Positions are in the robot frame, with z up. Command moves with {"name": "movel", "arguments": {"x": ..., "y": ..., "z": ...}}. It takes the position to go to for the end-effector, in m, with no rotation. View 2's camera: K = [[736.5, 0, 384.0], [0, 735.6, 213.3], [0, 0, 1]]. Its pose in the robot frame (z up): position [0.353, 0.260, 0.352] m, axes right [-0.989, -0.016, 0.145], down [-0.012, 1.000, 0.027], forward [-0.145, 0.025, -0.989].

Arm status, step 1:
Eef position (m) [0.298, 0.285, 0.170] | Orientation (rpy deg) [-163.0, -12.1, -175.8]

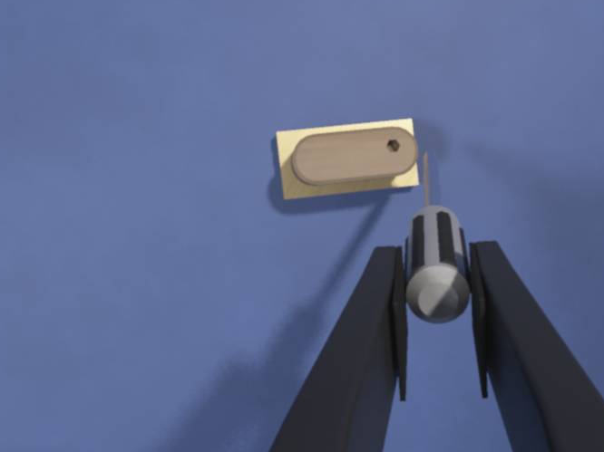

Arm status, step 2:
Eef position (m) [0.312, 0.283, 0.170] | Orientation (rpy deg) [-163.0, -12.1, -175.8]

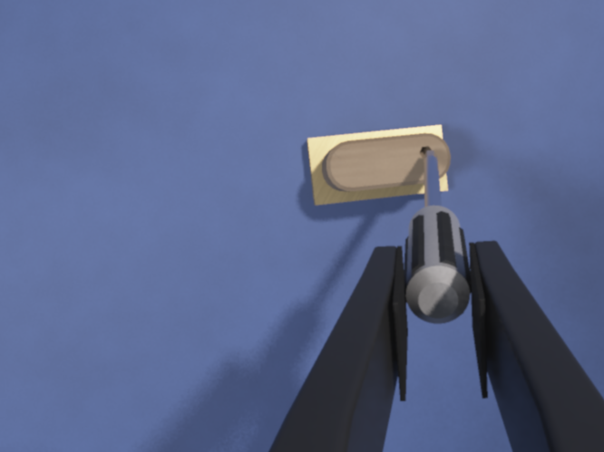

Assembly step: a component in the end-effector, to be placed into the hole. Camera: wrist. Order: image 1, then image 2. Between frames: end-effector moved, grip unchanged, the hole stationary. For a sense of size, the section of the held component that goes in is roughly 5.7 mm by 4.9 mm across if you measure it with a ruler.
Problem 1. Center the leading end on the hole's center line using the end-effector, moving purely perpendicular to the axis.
{"name": "movel", "arguments": {"x": 0.312, "y": 0.281, "z": 0.170}}
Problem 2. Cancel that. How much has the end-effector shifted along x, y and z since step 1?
[0.014, -0.002, 0.000]
